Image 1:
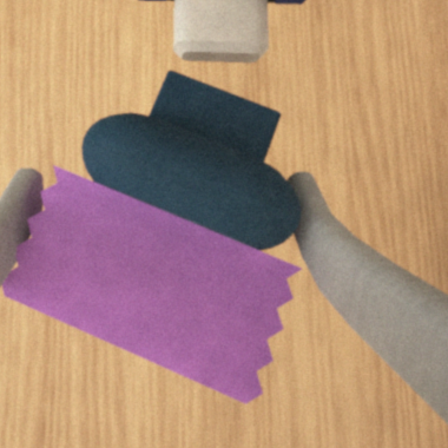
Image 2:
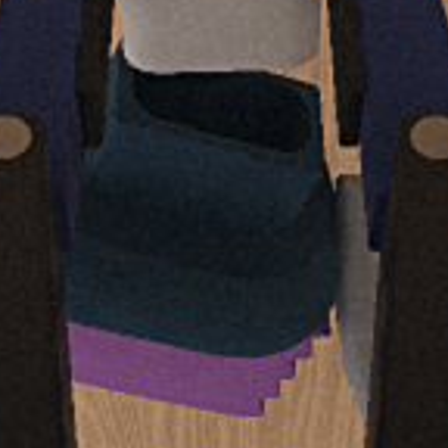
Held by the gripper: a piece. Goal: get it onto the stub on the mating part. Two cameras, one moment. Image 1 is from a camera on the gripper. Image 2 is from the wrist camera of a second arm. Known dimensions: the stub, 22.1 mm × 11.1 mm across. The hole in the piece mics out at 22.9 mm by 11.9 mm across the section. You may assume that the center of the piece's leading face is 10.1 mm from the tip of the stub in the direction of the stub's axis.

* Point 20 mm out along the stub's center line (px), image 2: x=221, y=158
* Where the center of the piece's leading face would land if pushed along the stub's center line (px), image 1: x=221, y=58
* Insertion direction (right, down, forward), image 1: [0.01, -0.97, 0.25]
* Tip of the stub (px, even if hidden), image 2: x=220, y=48
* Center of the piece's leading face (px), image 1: x=221, y=100
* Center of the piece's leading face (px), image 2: x=223, y=101
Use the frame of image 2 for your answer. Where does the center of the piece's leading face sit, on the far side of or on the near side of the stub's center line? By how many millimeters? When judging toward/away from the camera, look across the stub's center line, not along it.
0.9 mm to the far side
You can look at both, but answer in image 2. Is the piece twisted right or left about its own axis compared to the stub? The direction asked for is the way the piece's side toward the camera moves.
Left
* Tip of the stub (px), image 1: x=220, y=57
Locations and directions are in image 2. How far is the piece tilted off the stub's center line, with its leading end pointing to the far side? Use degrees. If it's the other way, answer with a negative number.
2
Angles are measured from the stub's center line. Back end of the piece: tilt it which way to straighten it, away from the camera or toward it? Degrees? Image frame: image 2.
Away from the camera, 2°
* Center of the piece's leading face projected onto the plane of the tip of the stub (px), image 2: x=223, y=43
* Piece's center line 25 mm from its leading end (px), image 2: x=155, y=220
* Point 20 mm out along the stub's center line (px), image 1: x=221, y=141
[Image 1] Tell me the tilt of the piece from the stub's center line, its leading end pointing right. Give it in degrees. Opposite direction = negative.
21
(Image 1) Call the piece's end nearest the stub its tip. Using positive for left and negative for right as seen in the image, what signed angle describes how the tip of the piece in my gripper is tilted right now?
-21°
